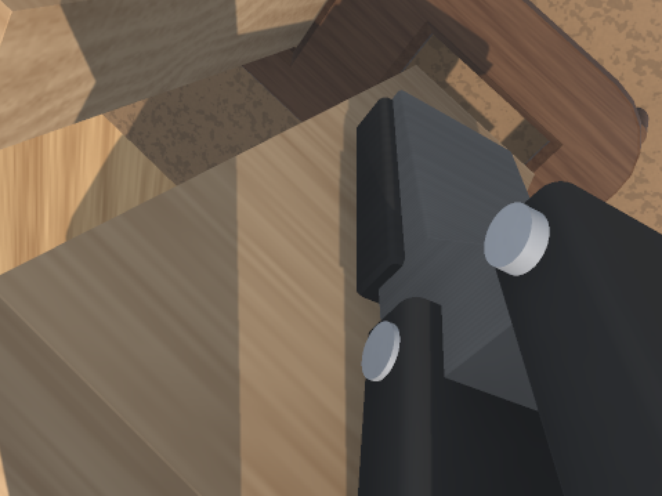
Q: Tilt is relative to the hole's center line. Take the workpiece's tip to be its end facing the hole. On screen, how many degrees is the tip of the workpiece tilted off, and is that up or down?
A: 2.9°, down

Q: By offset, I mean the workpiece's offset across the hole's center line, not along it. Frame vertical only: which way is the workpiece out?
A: Toward the bottom

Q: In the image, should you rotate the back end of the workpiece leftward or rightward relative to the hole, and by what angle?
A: Leftward, 2.3°

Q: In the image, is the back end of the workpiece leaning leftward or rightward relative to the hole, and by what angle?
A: Rightward, 2.3°

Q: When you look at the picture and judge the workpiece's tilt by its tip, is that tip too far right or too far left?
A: The tip is too far left.
